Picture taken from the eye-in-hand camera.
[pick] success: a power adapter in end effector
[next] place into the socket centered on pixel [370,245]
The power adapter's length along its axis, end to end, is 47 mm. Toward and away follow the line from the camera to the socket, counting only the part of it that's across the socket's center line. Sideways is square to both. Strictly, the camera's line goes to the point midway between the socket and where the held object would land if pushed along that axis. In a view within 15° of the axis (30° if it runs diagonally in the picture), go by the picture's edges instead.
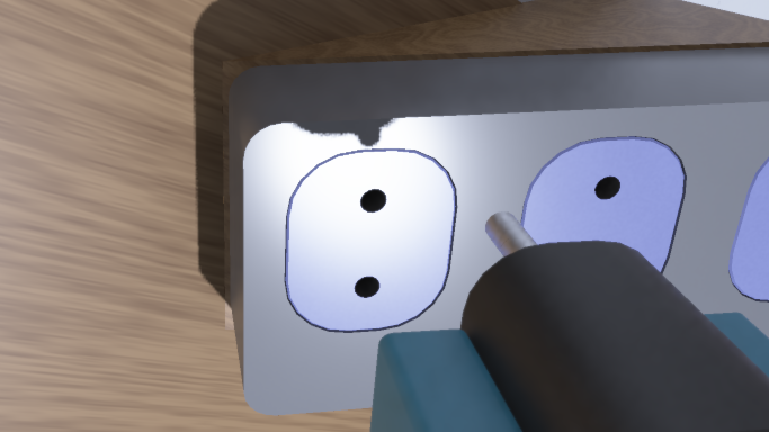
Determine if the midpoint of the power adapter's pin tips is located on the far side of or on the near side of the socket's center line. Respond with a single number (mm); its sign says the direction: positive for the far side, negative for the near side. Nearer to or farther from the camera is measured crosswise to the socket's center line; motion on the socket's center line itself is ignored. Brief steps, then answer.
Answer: Leading end at [489, 281], socket at [370, 245]
Gap along the axis ≈ 33.6 mm
Pushed straight in, it lands at [416, 172]
Its miss has a component of 42.7 px to the near side
Scale that way ≈ 4.55 px/mm
Offset = 42.7 / 4.55 = 9.4 mm
Answer: -9.4
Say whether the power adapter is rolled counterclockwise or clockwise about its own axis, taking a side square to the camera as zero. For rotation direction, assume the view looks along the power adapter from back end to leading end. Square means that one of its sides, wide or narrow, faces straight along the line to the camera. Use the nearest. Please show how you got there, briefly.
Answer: Across its leading end, its midline runs from [475, 282] to [503, 280]
Square to the camera, that would run from [476, 289] to [502, 273]
So it's rolled about 35° clockwise
Answer: Clockwise
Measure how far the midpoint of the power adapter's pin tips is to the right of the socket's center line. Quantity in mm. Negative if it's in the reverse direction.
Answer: +13.9
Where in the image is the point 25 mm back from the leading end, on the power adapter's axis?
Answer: [577, 412]
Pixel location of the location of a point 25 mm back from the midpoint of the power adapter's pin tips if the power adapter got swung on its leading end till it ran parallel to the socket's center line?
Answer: [577, 412]
